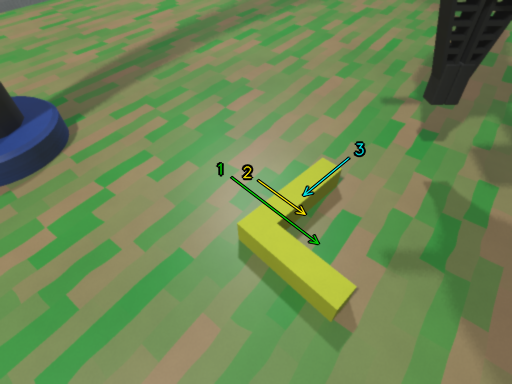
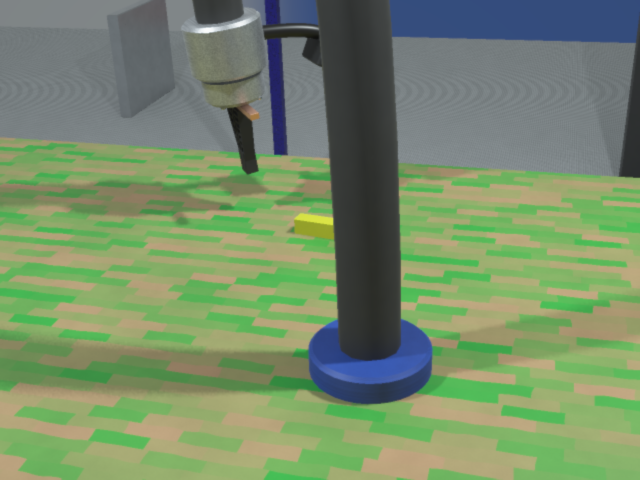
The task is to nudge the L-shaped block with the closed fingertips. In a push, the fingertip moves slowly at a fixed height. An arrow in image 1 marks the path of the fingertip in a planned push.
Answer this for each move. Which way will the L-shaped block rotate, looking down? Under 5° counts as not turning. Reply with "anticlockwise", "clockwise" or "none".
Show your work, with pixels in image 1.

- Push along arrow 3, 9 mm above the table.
Center of mass: (295, 226)
Path: (348, 158) to (303, 195)
Looking along the push, its line passes 11 mm right of the center of mass.
Pushing on the right turns it counterclockwise.
Answer: anticlockwise
